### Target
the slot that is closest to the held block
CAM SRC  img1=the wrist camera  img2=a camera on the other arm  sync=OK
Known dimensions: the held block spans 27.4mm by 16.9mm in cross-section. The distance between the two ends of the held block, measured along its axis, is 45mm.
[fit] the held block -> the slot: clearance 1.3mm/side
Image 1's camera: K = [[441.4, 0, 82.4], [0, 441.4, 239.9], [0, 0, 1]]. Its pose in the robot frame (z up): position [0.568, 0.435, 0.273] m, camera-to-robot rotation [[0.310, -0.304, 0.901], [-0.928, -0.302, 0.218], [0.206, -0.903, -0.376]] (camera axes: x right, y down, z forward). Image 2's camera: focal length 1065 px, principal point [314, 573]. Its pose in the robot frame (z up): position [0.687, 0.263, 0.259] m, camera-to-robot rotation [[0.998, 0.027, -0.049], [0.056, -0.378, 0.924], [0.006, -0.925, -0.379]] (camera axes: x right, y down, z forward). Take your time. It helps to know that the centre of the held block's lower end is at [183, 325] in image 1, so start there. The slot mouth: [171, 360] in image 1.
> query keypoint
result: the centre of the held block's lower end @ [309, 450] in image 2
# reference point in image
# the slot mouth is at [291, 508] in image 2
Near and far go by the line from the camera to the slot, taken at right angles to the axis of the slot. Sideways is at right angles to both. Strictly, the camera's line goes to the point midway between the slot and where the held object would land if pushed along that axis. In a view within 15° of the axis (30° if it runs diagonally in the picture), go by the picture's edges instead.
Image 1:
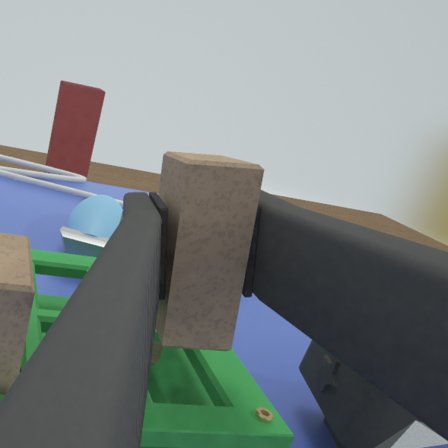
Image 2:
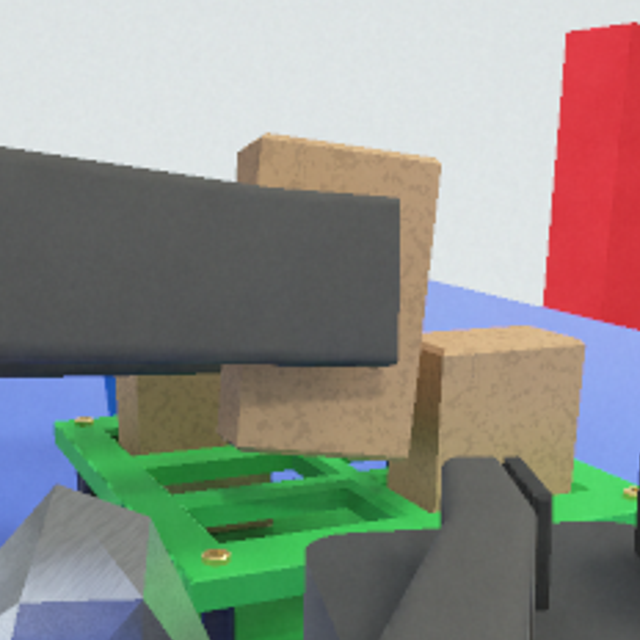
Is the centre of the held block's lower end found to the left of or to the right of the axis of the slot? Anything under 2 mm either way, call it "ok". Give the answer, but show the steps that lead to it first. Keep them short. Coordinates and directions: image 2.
Bottom at [309, 450], slot at [291, 508]
Gap along the axis ≈ 9.9 mm
Pushed straight in, it lands at [309, 508]
Its miss has a component of 18.3 px to the right
Scale that way ≈ 6.08 px/mm
Offset = 18.3 / 6.08 = 3.0 mm
=> Right

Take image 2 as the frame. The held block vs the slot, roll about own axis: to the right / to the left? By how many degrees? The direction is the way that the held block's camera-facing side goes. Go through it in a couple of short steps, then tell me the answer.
Across its bottom, its midline runs from [231, 445] to [384, 455]
Matched to the slot, that would run from [235, 447] to [379, 453]
So it's rolled about 9° to the left
=> 9° left

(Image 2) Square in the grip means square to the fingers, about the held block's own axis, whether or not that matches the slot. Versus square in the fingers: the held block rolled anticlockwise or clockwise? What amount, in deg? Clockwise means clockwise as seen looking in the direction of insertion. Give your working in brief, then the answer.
Across its bottom, its midline runs from [231, 445] to [384, 455]
Square in the fingers, that would run from [231, 445] to [384, 455]
So it's rolled about 0°
=> 0°

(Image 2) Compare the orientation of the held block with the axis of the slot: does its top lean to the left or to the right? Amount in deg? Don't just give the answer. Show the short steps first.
Bottom at [309, 450]
30 mm back along its center line: [327, 257]
If it were straight, that would be at [310, 256]
The difference has a component of 17.8 px to the right
At about 6.56 px/mm, that's 17.8 / 6.56 = 2.7 mm
Its top leans asin(2.7 / 30) = 5° that way, so its bottom points to the left
=> 5° right

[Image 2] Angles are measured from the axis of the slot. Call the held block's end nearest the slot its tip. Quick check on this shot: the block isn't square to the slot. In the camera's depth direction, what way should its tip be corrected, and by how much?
Away from the camera, 9°

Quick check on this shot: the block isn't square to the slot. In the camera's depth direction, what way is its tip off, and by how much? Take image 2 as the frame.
Toward the camera, 9°
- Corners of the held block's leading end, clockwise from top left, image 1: [148, 304], [198, 308], [225, 351], [164, 347]
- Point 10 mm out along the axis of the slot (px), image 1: [182, 330]
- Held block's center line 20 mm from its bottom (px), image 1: [193, 255]
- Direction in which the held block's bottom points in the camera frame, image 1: [-0.08, 0.96, 0.26]
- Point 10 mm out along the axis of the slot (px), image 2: [290, 449]
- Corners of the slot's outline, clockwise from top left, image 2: [185, 502], [347, 481], [400, 514], [224, 540]
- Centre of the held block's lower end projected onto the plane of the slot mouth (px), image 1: [173, 355]
